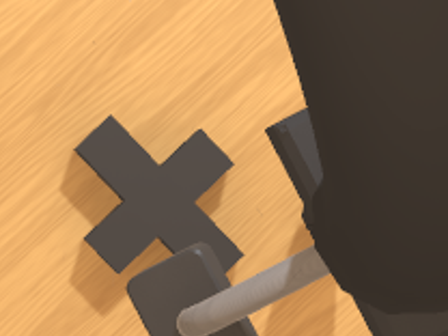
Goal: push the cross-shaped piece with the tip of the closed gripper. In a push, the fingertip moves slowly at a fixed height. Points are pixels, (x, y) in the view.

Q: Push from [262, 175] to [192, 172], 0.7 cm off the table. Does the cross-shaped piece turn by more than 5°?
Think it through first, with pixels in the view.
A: In the view, it goes mostly left.
The center of mass is at [158, 201].
The push's line passes above the center of mass.
Pushing left, above the center of mass, turns it counterclockwise.
Answer: Yes.
